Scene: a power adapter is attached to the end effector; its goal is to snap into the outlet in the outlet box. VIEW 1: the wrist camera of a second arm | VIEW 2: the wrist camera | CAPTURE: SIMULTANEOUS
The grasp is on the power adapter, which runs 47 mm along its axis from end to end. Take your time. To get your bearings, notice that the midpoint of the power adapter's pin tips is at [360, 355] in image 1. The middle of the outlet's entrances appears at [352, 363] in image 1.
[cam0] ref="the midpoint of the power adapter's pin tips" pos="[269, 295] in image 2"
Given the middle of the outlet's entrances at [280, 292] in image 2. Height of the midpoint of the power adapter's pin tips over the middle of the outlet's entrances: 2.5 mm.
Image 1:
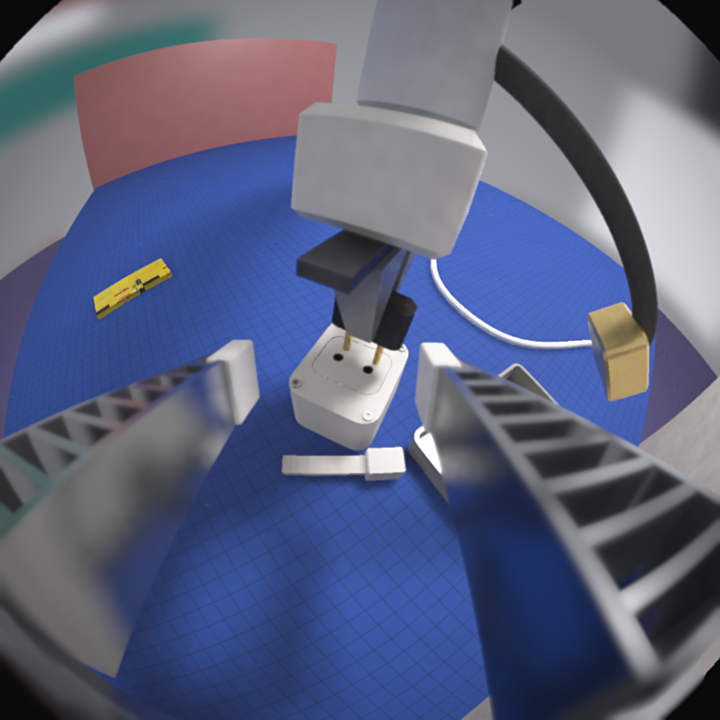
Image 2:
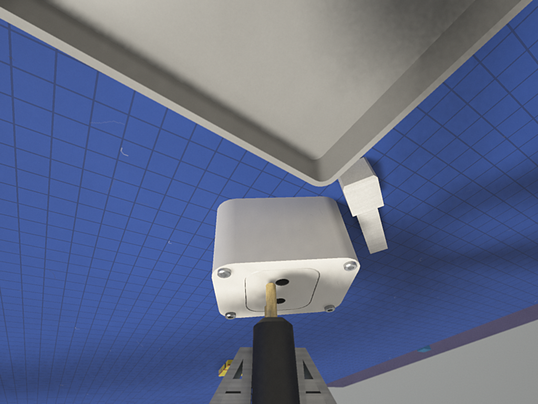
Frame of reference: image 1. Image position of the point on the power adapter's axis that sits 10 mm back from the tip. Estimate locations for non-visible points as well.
[363, 343]
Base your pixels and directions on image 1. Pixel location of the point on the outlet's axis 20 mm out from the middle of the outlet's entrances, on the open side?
[355, 339]
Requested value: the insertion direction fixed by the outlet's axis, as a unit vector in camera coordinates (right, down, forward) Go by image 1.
[-0.09, 0.64, 0.77]
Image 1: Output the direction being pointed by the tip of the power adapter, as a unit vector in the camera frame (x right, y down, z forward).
[-0.18, 0.65, 0.74]
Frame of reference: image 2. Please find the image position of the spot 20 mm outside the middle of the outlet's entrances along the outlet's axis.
[286, 337]
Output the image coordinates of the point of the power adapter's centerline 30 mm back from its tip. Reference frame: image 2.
[272, 371]
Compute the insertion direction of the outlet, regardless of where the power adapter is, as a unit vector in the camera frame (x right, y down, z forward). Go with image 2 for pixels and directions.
[-0.09, -0.70, 0.71]
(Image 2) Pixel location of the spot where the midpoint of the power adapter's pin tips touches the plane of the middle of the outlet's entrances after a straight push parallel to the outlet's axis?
[269, 290]
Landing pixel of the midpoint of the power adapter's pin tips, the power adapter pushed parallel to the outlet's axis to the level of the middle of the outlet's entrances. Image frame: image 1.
[360, 358]
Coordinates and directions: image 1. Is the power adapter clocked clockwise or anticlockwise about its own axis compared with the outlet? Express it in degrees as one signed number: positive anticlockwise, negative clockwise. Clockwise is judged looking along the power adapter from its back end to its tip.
0
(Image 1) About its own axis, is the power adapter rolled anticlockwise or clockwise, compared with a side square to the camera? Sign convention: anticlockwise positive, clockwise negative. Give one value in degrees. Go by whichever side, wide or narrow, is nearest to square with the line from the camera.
-13
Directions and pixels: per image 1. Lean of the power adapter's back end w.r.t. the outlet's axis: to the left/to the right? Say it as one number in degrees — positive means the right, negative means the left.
5
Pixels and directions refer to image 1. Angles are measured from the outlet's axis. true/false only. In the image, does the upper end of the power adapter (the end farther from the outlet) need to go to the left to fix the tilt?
true
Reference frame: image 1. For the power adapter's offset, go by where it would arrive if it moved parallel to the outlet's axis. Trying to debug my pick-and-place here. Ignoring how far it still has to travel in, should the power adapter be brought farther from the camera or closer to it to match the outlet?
Closer
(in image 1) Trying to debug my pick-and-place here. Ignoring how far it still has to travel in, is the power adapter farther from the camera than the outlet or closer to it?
Farther
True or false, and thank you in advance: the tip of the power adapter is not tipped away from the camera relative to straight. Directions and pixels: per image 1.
True
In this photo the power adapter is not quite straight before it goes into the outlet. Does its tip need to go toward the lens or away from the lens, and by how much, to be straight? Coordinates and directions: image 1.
Away from the lens, 2°
